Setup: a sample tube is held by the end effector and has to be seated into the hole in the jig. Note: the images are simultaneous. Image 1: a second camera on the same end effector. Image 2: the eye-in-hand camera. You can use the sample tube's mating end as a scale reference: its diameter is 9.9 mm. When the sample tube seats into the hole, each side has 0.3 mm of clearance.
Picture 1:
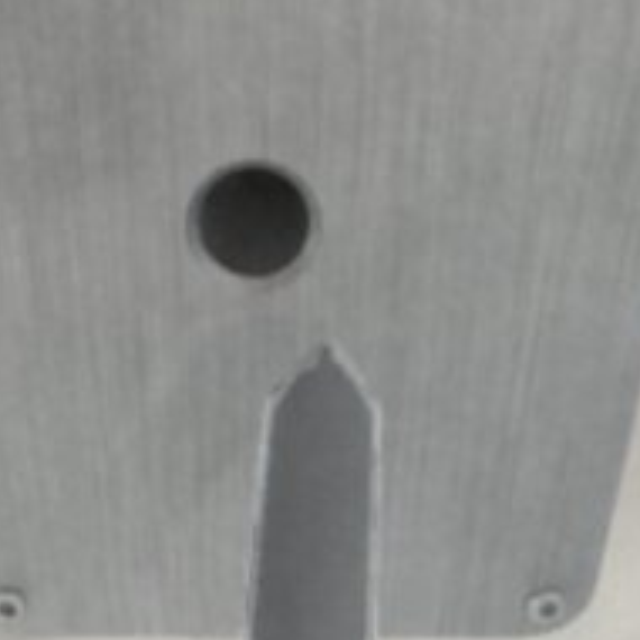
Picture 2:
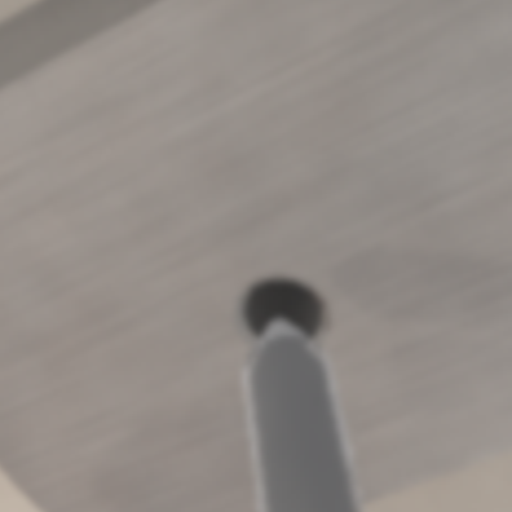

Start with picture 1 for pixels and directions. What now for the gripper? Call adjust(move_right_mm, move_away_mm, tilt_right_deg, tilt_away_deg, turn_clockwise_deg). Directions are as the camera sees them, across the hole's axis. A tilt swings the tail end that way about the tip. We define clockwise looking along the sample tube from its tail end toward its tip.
adjust(-6.1, -4.8, 5, -8, 0)
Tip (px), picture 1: (326, 349)
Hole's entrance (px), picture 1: (254, 229)
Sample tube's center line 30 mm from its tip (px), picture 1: (310, 605)
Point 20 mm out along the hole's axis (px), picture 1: (254, 337)
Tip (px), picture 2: (279, 329)
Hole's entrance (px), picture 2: (282, 319)
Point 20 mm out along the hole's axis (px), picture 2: (270, 412)
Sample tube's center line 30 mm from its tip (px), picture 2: (309, 498)
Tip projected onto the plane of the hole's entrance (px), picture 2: (287, 267)
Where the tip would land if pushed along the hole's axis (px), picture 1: (320, 274)
